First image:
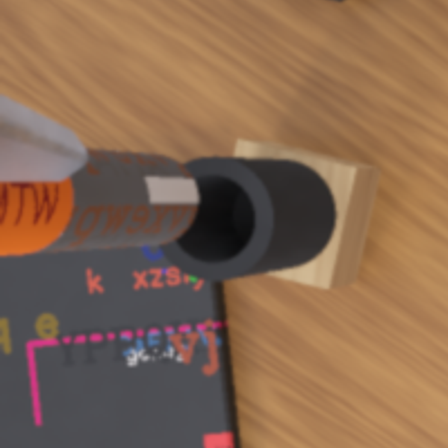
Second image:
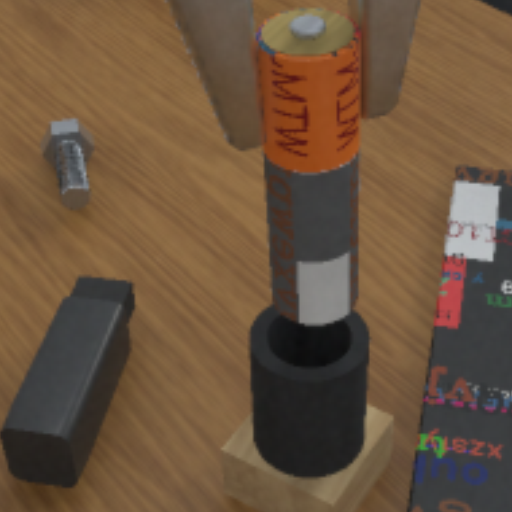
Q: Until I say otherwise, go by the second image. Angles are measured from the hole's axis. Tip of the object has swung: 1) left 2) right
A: 2
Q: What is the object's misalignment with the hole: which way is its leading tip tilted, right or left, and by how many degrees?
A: Right, 2 degrees
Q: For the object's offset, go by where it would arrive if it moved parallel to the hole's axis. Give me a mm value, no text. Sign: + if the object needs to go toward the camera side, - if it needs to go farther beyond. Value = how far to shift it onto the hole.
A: -4.0
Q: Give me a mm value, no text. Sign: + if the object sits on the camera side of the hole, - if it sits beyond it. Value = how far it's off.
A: 4.0
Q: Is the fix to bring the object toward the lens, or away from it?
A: Away from the lens, 4.0 mm.
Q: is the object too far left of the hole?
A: no
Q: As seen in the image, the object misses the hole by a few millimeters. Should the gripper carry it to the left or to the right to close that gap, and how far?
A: To the left, 0.9 mm
